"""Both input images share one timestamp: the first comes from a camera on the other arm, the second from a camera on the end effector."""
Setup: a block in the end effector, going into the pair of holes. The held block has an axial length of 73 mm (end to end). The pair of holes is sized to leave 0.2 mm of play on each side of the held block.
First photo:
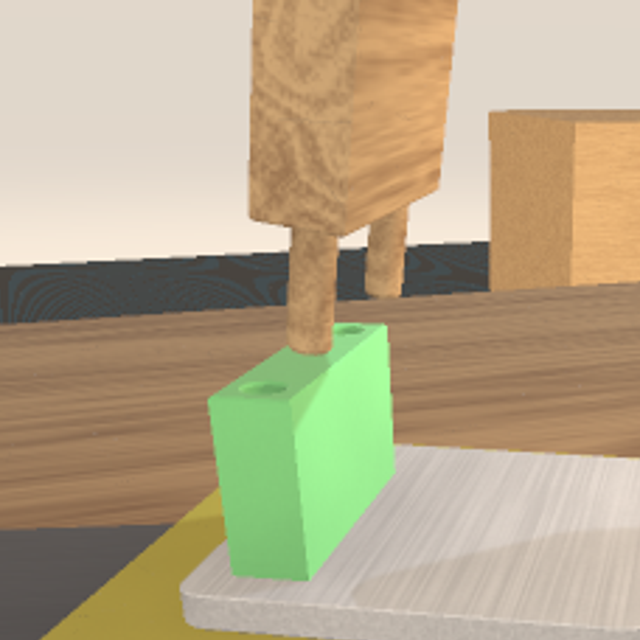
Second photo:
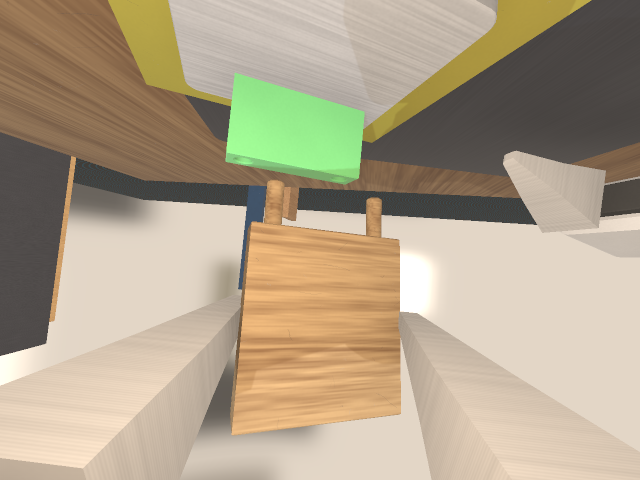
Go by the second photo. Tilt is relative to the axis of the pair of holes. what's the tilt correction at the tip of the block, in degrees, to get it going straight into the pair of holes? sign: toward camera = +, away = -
+8°
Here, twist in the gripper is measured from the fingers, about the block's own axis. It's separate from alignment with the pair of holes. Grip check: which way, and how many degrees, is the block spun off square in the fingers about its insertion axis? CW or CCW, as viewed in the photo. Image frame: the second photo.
CW 21°
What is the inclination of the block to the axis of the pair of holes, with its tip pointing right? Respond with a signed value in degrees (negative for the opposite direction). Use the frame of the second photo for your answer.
-2
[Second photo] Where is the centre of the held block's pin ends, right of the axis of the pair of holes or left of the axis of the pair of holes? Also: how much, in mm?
13.3 mm right
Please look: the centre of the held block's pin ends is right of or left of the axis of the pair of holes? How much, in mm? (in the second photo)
13.3 mm right
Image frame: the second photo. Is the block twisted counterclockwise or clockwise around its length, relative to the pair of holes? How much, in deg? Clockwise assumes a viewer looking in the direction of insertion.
1 degree counterclockwise
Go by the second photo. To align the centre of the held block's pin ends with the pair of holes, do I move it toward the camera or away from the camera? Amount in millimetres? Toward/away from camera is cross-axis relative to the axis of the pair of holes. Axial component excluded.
7.1 mm away
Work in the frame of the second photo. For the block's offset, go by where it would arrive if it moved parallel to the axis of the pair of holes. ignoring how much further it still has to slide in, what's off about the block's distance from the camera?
it's too close
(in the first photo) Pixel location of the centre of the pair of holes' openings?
(307, 356)
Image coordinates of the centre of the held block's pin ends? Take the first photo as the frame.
(349, 320)
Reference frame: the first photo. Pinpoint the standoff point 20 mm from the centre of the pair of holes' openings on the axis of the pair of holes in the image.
(295, 219)
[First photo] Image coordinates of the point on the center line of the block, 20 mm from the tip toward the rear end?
(359, 169)
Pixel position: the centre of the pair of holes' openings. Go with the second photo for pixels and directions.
(294, 170)
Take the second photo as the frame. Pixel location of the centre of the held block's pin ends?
(328, 191)
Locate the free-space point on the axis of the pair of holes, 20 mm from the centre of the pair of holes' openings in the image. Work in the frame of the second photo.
(288, 222)
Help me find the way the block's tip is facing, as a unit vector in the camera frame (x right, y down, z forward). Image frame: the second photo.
[0.05, -0.98, 0.18]
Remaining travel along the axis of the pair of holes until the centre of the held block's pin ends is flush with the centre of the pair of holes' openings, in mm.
8.1 mm
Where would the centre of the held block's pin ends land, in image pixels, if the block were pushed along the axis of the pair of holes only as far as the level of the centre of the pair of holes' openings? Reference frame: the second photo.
(330, 169)
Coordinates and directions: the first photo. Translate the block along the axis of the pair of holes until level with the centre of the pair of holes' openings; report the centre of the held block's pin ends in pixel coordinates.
(353, 376)
